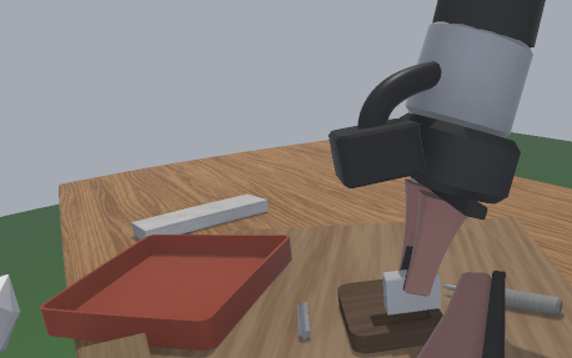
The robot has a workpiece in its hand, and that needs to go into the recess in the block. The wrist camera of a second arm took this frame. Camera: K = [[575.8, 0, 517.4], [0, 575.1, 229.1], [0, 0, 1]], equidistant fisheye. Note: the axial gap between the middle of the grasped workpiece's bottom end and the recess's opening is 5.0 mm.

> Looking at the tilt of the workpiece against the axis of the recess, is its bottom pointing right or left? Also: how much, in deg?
1° left

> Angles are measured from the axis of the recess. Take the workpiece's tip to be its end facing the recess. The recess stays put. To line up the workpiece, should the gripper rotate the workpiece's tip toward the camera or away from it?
Rotate the tip 3° toward the camera.

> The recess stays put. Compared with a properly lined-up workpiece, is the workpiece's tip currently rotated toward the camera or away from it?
The tip is rotated 3° away from the camera.

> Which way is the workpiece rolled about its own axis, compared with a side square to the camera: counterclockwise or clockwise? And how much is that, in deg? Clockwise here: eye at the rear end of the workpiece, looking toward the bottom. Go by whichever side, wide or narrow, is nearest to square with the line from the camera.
12° counterclockwise
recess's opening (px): [400, 316]
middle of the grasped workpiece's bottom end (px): [412, 307]
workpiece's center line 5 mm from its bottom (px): [412, 300]
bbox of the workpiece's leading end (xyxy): [385, 300, 439, 315]
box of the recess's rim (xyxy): [369, 307, 432, 326]
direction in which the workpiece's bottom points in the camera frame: [-0.04, 0.94, 0.34]
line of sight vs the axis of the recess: 64°
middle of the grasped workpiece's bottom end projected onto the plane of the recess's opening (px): [412, 315]
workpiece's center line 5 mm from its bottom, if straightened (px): [411, 300]
